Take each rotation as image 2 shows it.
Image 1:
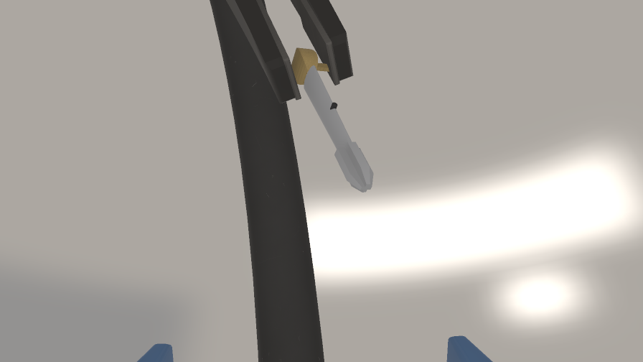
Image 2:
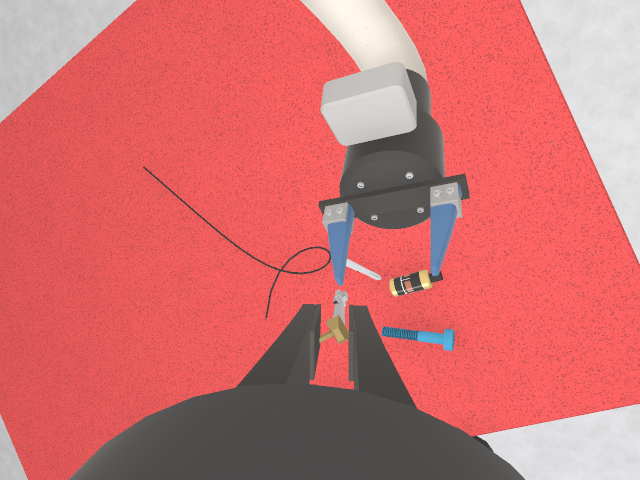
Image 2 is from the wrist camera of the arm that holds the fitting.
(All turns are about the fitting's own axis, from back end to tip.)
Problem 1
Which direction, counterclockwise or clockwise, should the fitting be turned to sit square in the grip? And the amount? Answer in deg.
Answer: Clockwise, 30°

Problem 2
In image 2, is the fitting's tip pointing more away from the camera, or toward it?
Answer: Away

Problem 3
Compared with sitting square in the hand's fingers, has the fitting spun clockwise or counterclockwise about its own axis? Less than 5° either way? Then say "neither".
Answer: Counterclockwise
